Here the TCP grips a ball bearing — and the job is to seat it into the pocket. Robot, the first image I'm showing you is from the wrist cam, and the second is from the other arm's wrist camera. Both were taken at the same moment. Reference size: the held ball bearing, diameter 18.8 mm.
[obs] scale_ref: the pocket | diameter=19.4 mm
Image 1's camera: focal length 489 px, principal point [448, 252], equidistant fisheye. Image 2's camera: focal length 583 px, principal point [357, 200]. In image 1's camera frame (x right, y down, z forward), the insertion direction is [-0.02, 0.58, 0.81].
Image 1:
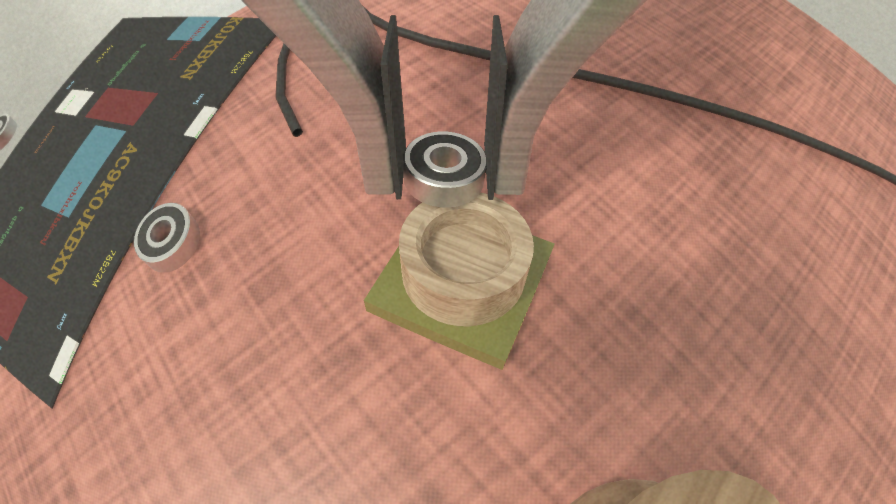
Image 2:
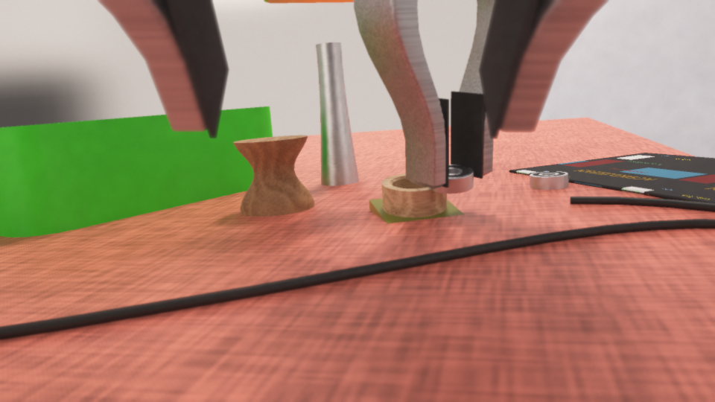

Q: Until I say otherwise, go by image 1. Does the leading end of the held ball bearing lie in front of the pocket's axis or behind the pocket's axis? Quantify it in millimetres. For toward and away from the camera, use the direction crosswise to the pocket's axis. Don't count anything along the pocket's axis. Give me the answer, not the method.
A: behind, 17.5 mm
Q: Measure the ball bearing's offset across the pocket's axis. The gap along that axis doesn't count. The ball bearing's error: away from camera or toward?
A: Away from the camera.
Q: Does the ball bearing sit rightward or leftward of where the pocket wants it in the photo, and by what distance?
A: Leftward, 5.7 mm
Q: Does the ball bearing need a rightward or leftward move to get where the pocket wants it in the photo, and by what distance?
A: Rightward, 5.7 mm
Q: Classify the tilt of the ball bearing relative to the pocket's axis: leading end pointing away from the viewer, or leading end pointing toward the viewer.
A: toward
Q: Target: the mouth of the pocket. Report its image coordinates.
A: [466, 240]
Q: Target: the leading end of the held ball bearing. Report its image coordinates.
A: [443, 177]
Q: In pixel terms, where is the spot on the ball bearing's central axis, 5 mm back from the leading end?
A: [445, 161]
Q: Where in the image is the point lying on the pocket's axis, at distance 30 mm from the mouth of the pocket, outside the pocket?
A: [475, 131]
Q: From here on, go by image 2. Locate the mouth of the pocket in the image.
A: [414, 181]
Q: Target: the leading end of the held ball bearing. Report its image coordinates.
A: [451, 185]
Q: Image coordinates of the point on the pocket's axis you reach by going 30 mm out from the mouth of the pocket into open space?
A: [412, 113]
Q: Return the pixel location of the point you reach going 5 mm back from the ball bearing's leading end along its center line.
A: [450, 174]
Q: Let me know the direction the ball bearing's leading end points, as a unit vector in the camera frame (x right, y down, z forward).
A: [0.07, 0.93, 0.36]
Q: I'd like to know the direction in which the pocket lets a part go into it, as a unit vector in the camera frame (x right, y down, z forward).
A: [0.05, 0.95, 0.31]
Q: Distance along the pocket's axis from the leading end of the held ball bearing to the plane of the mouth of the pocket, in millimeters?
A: 0.7 mm
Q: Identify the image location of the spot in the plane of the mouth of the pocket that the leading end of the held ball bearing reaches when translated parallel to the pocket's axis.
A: [451, 187]
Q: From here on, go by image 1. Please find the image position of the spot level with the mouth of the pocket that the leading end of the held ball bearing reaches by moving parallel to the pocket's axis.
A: [443, 179]
